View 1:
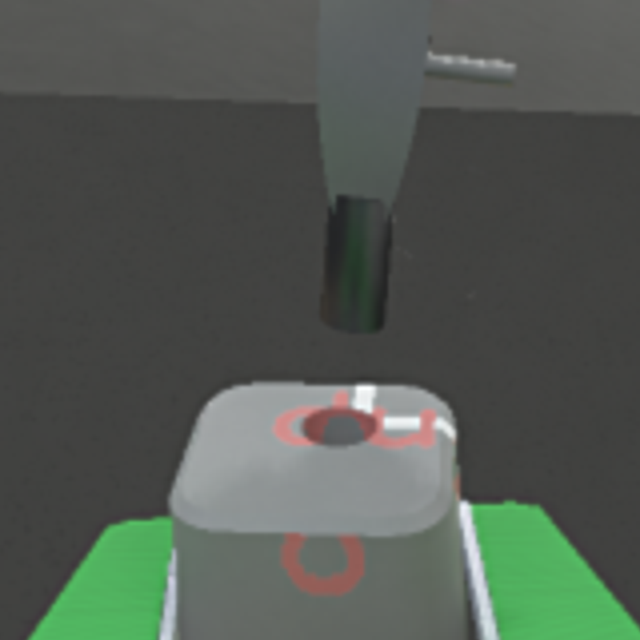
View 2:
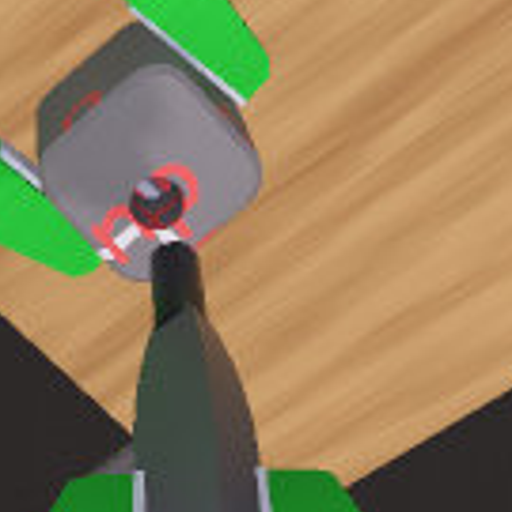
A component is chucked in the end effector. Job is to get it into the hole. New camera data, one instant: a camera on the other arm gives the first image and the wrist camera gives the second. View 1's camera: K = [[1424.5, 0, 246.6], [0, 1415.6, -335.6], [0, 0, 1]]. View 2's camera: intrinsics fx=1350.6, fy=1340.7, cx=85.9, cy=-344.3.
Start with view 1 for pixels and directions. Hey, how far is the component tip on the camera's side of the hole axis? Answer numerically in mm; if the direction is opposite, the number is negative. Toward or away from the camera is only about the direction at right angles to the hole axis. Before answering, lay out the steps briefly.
View 1: leading end at x=351, y=321, hole at x=339, y=425
View 2: leading end at x=174, y=261, hole at x=157, y=204
Let g be the gap along the axis, d the offset away from view 1's camera, and s the offset to the right in view 1
s ≈ 1.9 mm
In view 1 it looks 8.8 mm out along the axis: 0.88 g + 0.47 d = 8.8
In view 2 it looks 0.5 mm across the axis (right is positive): 0.58 d - 0.81 s = 0.5
Solving: g = 8.1 mm, d = 3.5 mm
So: -3.5
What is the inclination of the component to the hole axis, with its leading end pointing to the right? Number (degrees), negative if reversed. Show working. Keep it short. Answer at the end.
Leading end at x=351, y=321
20 mm back along its center line: x=368, y=112
If it were straight, that would be at x=338, y=116
The difference has a component of 31.1 px to the right
At about 10.25 px/mm, that's 31.1 / 10.25 = 3.0 mm
Its rear end leans asin(3.0 / 20) = 9° that way, so its leading end points to the left
So: -9
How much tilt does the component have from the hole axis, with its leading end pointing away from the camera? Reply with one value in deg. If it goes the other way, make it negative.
-5
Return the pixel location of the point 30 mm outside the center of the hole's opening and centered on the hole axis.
x=318, y=110
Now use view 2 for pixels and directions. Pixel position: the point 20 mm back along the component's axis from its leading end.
x=187, y=380
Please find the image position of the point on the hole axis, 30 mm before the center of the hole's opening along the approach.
x=185, y=330
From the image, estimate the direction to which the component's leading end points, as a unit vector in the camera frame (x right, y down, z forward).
[-0.01, -0.23, 0.97]
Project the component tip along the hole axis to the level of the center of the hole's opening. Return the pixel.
x=167, y=230
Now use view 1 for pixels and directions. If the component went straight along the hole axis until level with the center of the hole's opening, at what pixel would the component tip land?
x=357, y=406
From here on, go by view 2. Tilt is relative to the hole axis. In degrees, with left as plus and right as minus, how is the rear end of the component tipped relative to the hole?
+4°
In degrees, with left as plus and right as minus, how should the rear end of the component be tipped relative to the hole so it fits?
-4°
